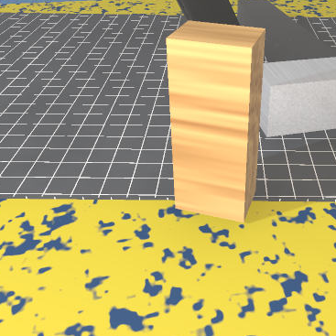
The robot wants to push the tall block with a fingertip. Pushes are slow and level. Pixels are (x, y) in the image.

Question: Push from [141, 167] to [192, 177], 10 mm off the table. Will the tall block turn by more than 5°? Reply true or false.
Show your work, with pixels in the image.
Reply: In the image, it goes mostly right.
The center of mass is at [217, 125]. Projected to the push's height, it's at [216, 181].
The push's line passes through the center of mass.
Pushing right, through the center of mass, slides it with almost no turn.
Answer: false
